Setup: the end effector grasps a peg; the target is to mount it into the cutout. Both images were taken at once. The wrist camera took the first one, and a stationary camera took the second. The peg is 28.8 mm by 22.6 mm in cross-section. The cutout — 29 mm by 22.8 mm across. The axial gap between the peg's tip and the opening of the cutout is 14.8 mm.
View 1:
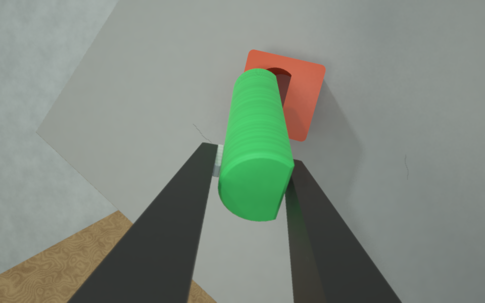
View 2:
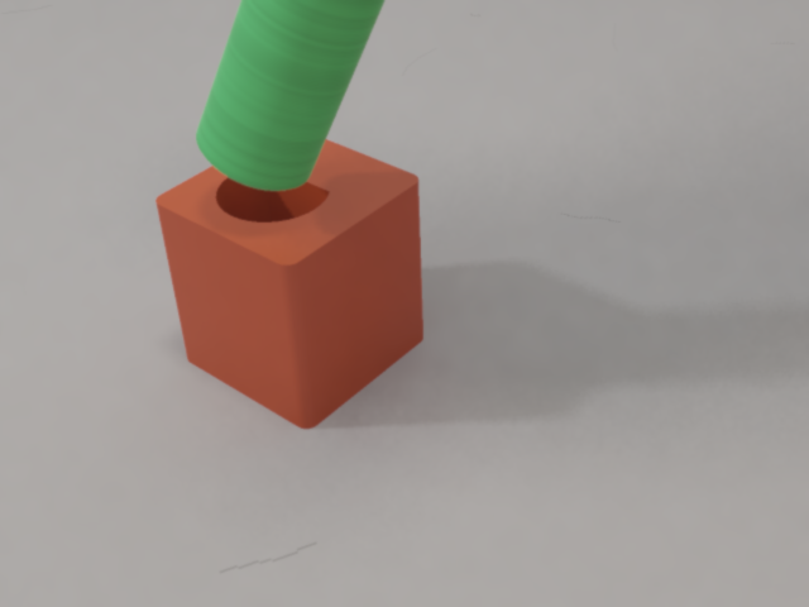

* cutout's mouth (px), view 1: [273, 90]
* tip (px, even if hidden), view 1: [257, 91]
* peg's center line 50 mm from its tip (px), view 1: [258, 129]
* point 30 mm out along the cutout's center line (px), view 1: [267, 88]
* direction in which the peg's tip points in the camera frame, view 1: [0.03, -0.51, 0.86]
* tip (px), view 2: [253, 155]
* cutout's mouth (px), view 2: [273, 190]
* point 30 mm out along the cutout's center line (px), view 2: [259, 82]
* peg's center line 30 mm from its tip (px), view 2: [294, 48]
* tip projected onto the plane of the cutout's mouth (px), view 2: [260, 208]
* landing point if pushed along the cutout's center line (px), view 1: [261, 92]
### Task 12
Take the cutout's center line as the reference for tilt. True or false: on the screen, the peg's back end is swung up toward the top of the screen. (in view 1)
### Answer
False
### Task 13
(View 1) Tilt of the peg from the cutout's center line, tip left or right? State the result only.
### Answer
left
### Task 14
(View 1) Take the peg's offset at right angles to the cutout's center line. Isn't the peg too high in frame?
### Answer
No
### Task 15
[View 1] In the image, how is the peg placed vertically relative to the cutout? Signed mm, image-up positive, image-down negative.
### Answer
-1.2 mm
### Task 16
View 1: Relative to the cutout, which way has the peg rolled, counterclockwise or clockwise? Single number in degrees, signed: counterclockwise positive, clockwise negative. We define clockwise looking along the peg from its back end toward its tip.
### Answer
0
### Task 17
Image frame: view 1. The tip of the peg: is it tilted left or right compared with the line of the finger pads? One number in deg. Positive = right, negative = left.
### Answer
0
